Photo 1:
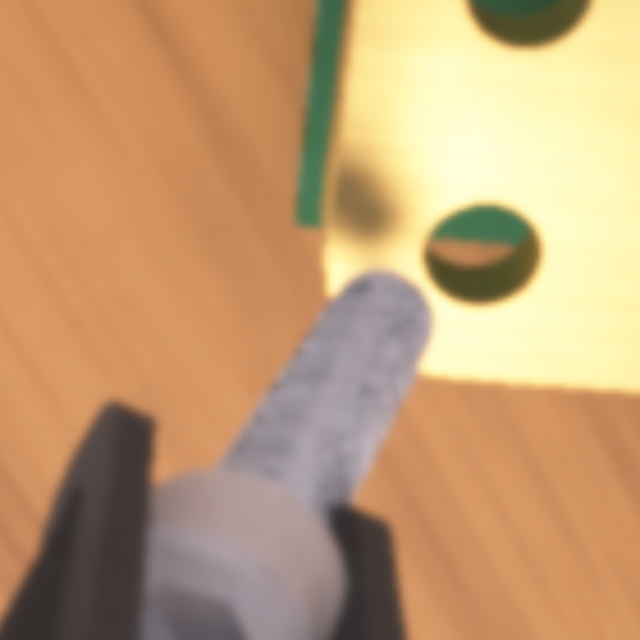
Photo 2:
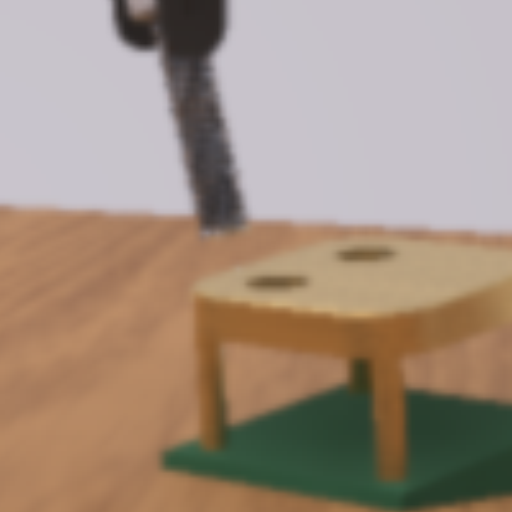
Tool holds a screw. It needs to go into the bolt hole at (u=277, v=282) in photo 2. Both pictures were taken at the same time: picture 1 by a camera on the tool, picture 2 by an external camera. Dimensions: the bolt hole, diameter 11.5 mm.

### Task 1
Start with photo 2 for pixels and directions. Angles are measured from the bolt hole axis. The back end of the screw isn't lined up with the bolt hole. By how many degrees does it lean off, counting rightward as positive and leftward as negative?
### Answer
-10°
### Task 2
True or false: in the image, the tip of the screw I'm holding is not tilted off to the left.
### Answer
True
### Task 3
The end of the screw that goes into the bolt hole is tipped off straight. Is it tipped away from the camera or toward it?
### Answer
toward
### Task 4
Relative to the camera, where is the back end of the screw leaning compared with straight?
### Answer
Away from the camera
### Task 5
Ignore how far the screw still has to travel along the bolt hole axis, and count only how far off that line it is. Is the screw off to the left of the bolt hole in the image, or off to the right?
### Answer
It's off to the left.
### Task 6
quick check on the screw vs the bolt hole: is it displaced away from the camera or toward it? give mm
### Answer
away from the camera, 3.8 mm
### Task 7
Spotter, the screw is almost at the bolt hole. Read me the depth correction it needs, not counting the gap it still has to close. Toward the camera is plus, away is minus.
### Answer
+3.8 mm
